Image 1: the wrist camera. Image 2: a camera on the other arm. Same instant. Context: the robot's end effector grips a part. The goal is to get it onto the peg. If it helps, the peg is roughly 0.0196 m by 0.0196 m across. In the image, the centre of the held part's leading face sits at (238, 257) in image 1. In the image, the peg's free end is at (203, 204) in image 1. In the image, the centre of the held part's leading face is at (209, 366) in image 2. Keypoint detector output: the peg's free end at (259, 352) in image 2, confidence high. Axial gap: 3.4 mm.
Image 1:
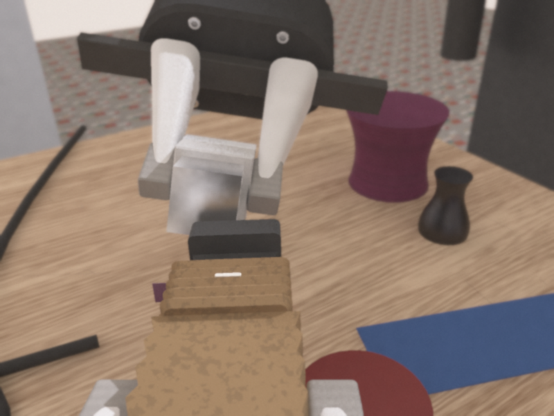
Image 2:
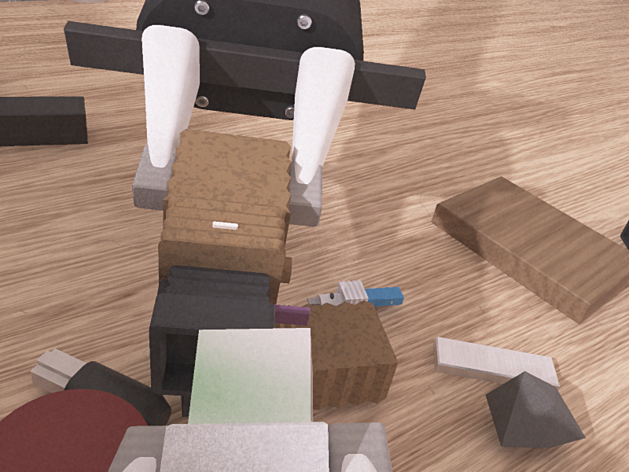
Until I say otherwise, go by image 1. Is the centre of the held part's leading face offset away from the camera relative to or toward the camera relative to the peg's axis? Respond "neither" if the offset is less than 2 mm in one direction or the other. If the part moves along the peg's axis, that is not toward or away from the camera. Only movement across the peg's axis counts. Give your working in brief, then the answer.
Image 1: leading end at (238, 257), peg at (203, 204)
Image 2: leading end at (209, 366), peg at (259, 352)
Let g be the gap along the axis, d the offset away from image 1's camera, and s the offset to the right in image 1
s ≈ 13.6 mm
In image 1 it looks 10.1 mm out along the axis: 0.28 g + 0.95 d - 0.15 s = 10.1
In image 2 it looks -3.1 mm out along the axis: 0.91 g - 0.41 d - 0.1 s = -3.1
Solving: g = 3.4 mm, d = 11.8 mm
Answer: away

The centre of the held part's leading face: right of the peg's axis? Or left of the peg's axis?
right

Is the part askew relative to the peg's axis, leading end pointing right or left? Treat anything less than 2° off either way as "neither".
left

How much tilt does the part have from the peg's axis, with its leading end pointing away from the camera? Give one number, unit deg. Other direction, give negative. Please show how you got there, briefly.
If it were straight, the part would be seen about 21° from end-on
It's seen about 32° from end-on
Its back end leans 32 - 21 = 11° away from the camera, so its leading end points toward the camera
Answer: -11

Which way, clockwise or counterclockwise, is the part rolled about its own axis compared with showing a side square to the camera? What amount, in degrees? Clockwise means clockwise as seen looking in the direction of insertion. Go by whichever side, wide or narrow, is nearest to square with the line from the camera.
counterclockwise, 8°

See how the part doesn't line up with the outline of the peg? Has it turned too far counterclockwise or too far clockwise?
counterclockwise

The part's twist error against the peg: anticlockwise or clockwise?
The twist error is anticlockwise.
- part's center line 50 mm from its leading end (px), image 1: (226, 388)
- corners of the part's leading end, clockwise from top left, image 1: (190, 221), (280, 218), (282, 291), (199, 294)
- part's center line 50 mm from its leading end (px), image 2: (228, 212)
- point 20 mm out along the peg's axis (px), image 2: (264, 264)
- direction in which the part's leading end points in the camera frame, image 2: [0.03, 0.68, -0.73]
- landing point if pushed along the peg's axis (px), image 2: (208, 381)
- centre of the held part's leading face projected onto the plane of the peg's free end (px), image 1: (239, 253)
